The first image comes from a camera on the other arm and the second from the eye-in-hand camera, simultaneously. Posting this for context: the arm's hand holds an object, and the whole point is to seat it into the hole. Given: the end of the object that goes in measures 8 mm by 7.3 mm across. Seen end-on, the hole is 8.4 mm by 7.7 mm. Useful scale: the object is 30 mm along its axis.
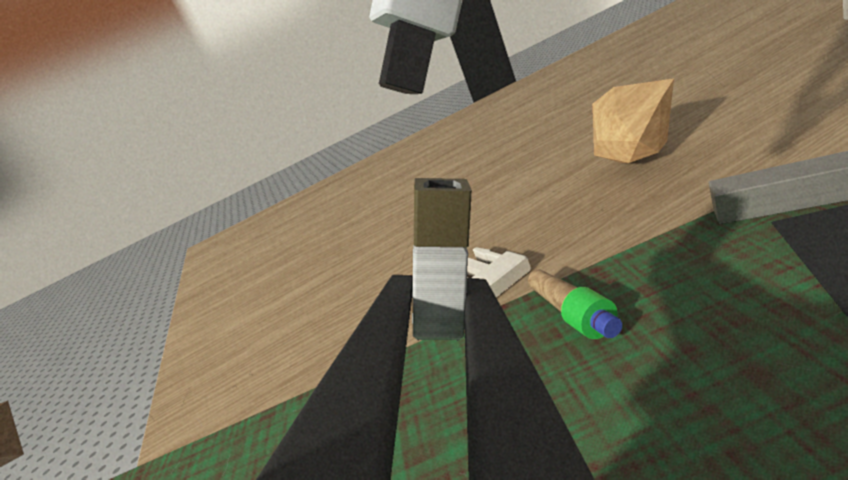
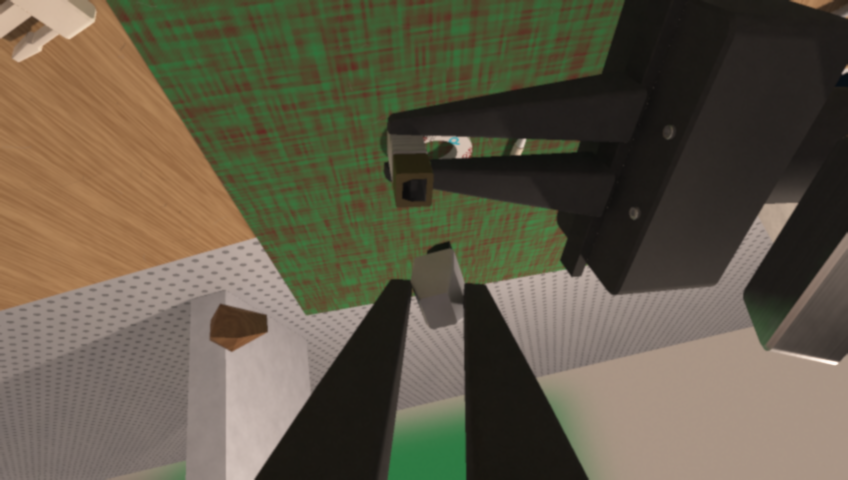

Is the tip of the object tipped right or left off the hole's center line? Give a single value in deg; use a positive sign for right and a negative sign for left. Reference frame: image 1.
-11
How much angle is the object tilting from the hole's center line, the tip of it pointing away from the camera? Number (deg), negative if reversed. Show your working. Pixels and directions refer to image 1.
If it were straight, the object would be seen about 86° from end-on
It's seen about 97° from end-on
Its back end leans 97 - 86 = 11° away from the camera, so its tip points towards the camera
=> -11
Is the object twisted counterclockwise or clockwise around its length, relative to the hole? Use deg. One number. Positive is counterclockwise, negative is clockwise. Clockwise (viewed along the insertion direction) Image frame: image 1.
20
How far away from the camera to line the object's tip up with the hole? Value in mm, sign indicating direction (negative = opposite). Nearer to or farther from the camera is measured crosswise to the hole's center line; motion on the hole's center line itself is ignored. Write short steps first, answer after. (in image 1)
Image 1: tip at (398, 89), hole at (442, 184)
Image 2: tip at (441, 255), hole at (414, 190)
Let g be the gap along the axis, d the offset away from image 1's camera, and s the offset to the right in image 1
s ≈ -9.7 mm
In image 1 it looks 18.5 mm out along the axis: 0.97 g + 0.24 d + 0.01 s = 18.5
In image 2 it looks 3.9 mm across the axis (right is positive): -0.97 d + 0.23 s = 3.9
Solving: g = 20.7 mm, d = -6.3 mm
=> 6.3
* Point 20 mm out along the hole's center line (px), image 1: (445, 92)
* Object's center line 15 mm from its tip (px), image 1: (414, 12)
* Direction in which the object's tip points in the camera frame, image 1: [-0.22, 0.96, 0.15]
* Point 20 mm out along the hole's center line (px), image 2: (422, 227)
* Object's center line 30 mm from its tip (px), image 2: (438, 311)
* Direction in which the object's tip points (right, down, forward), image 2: [0.05, -0.43, 0.90]
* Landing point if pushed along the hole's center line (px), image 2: (431, 215)
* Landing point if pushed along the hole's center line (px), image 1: (397, 190)
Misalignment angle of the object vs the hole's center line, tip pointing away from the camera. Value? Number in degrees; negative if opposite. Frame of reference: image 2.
14
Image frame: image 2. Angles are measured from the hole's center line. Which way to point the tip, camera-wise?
Toward the camera.
